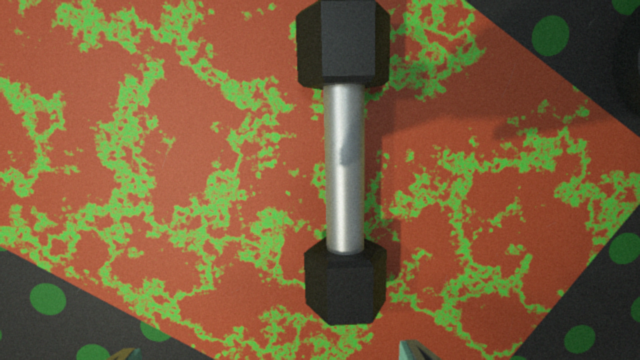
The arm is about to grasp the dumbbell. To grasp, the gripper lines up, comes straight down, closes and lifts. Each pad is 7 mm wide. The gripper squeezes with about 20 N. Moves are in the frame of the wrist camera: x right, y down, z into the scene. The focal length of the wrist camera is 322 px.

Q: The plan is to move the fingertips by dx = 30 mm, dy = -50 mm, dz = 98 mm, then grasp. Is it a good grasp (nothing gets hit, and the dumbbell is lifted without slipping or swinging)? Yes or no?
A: No
